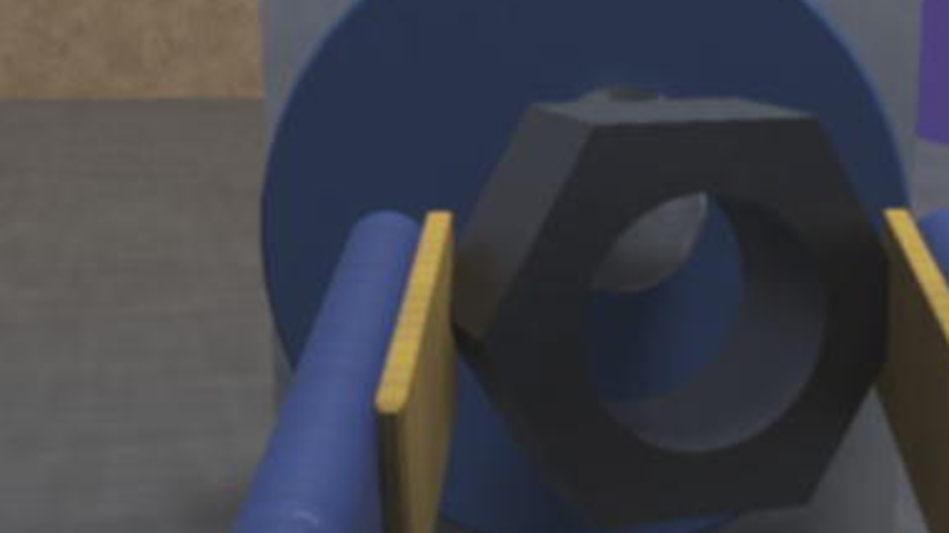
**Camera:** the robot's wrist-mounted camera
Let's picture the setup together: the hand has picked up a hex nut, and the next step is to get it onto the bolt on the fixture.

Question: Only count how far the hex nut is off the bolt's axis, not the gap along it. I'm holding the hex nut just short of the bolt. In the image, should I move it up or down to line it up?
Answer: up
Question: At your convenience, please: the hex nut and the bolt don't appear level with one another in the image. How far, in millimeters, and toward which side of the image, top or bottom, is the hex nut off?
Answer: Toward the bottom, 1.9 mm
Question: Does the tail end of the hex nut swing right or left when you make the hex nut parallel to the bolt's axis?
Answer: Left
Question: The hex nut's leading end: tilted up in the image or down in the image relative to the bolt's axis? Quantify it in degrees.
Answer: 1° up
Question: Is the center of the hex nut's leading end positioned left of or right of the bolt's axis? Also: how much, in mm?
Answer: 1.9 mm right
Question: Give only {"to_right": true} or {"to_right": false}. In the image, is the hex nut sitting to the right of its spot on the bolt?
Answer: {"to_right": true}
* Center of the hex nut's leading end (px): (632, 286)
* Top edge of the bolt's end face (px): (616, 121)
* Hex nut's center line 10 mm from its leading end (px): (674, 308)
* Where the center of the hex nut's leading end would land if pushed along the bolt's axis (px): (634, 222)
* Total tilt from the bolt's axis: 20°
